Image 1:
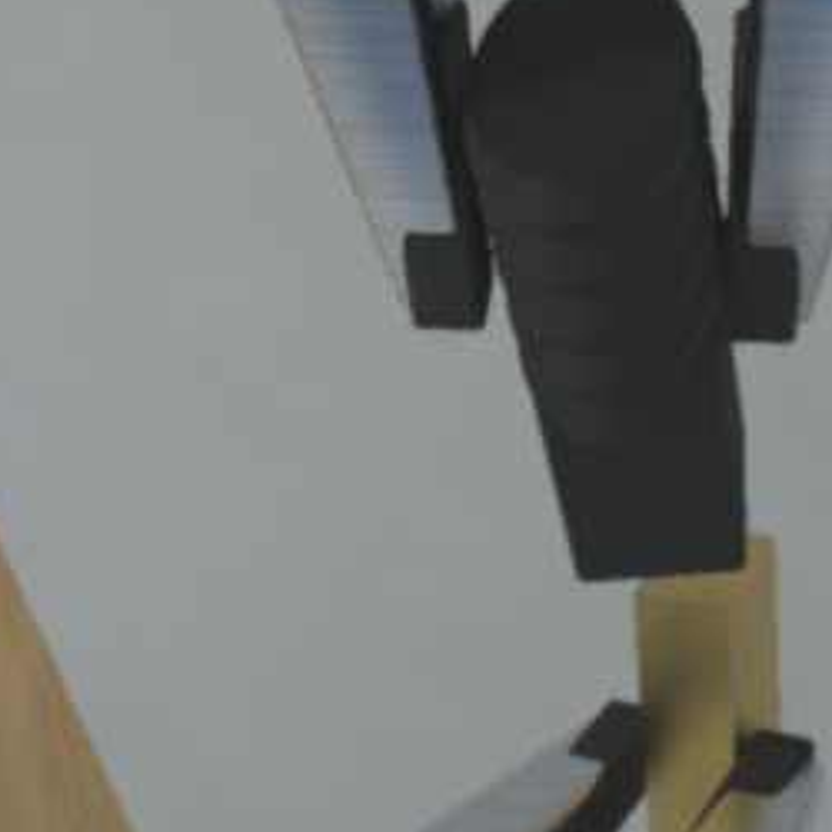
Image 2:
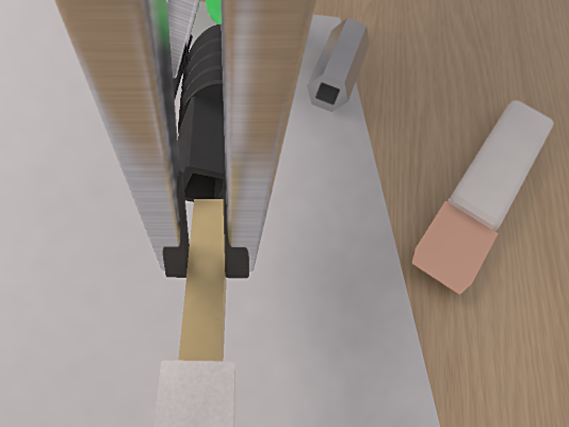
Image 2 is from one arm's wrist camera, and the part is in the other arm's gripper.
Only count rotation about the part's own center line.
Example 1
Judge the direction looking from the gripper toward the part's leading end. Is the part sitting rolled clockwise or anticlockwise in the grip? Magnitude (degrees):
Anticlockwise, 2°

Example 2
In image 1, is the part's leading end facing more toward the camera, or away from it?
Away
